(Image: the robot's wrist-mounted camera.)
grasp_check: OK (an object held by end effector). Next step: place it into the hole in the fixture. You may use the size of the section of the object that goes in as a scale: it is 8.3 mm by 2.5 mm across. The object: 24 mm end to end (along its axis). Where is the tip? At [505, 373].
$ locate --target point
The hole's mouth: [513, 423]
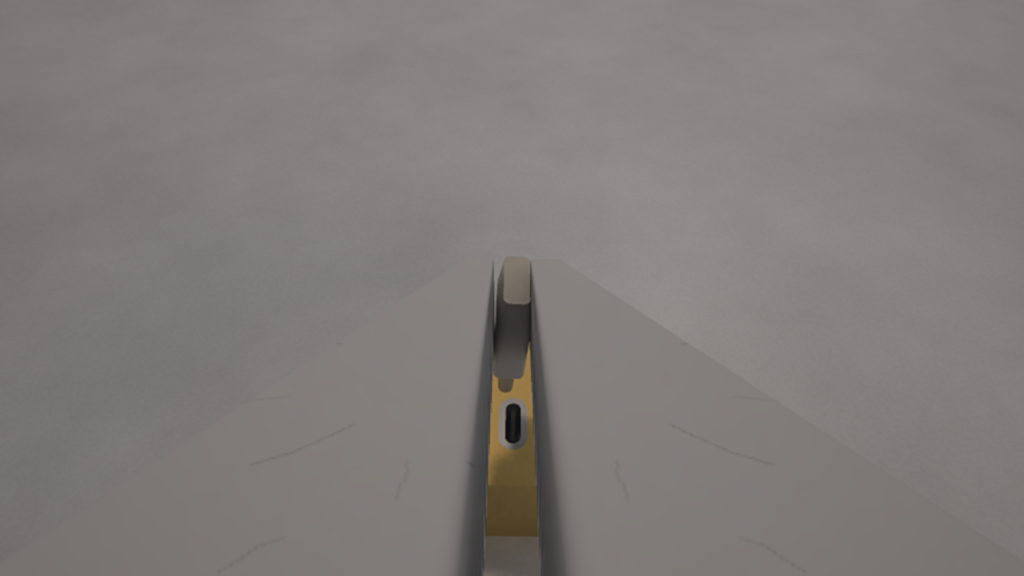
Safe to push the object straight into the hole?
No. Tilt the object's upper end 4° left and 4° to the far side, pivoting on its tip. Shift the object 1.3 mm right and 2.3 mm to the near side. Then push it straight in.

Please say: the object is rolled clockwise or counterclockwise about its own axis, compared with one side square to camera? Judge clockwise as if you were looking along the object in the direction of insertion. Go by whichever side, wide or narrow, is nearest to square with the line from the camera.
Counterclockwise

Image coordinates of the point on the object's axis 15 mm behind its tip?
[512, 318]

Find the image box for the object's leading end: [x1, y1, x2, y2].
[497, 353, 512, 393]

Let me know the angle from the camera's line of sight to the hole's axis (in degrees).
34

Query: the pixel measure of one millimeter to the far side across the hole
4.7

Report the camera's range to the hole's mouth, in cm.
12.5 cm

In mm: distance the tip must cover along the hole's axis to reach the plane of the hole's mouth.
11.8 mm

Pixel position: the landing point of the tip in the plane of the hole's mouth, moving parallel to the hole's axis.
[505, 412]
